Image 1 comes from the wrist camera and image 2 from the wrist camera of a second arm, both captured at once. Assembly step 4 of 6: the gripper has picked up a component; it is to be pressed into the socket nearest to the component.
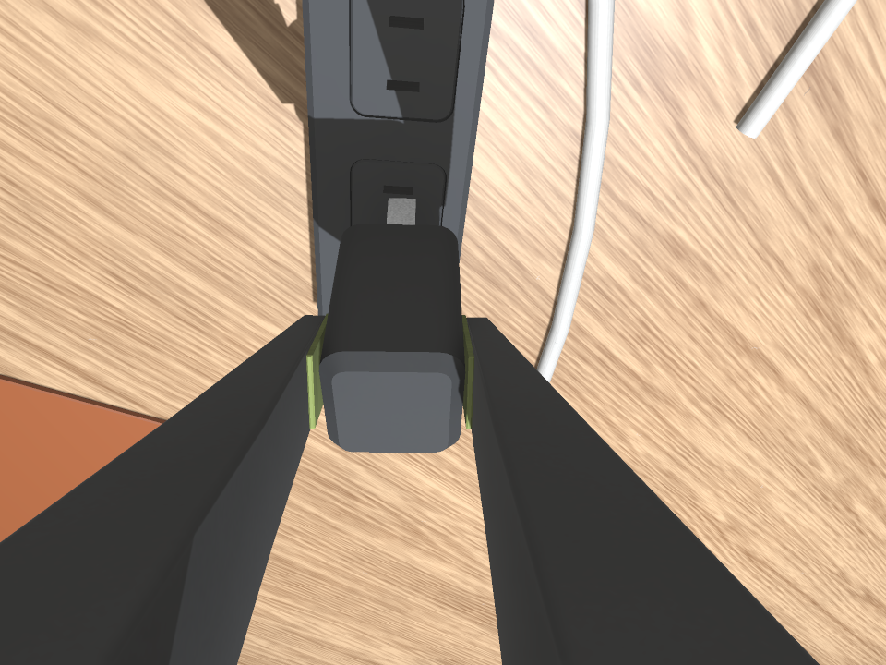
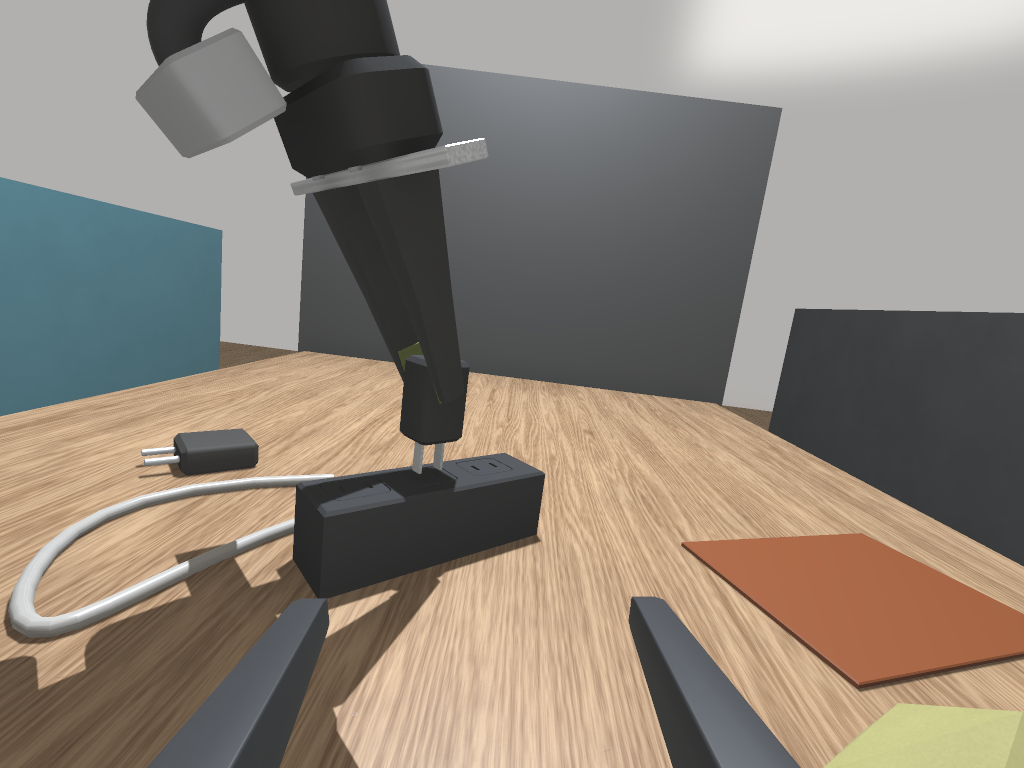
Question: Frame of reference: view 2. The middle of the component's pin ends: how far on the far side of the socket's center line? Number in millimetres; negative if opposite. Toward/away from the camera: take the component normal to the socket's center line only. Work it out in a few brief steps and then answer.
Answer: View 2: leading end at [427, 470], socket at [426, 475]
View 1: leading end at [402, 223], socket at [396, 213]
Let g be the gap along the axis, d the offset away from view 2's camera, and s the offset to the right in view 2
s ≈ 0.2 mm
In view 2 it looks 2.8 mm out along the axis: 0.93 g + 0.37 d = 2.8
In view 1 it looks 1.5 mm across the axis (right is positive): 0.85 d - 0.52 s = 1.5
Solving: g = 2.3 mm, d = 1.9 mm
Answer: 1.9
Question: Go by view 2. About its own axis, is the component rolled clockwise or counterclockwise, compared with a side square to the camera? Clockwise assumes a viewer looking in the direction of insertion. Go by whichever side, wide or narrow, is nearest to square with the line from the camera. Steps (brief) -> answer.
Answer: Across its leading end, its midline runs from [415, 472] to [438, 468]
Square to the camera, that would run from [413, 469] to [440, 471]
So it's rolled about 36° counterclockwise
Answer: Counterclockwise
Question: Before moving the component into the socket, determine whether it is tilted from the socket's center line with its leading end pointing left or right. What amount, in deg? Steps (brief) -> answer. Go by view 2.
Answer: Leading end at [427, 470]
30 mm back along its center line: [432, 414]
If it were straight, that would be at [432, 414]
The difference has a component of 0.0 px right
At about 1.99 px/mm, that's 0.0 / 1.99 = 0.0 mm
Its tail end leans asin(0.0 / 30) = 0° that way
Answer: 0 deg
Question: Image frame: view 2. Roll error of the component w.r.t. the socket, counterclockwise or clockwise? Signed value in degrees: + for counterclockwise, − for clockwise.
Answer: 3
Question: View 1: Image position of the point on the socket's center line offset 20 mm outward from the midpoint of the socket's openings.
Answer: [393, 263]
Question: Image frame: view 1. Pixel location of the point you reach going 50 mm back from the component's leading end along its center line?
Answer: [394, 376]
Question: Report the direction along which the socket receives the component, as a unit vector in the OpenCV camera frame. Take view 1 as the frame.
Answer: [-0.02, -0.68, 0.74]
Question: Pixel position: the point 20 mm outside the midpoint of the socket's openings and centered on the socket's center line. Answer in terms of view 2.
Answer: [429, 438]
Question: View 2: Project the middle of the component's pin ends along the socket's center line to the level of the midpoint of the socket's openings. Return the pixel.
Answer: [426, 474]
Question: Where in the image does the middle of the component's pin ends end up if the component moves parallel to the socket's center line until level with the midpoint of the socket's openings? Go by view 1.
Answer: [402, 217]
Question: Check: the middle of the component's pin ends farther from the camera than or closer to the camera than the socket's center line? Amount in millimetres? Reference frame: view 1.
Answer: Farther, 1.2 mm
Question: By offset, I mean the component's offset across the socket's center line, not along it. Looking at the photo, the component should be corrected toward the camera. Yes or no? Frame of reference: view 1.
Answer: Yes
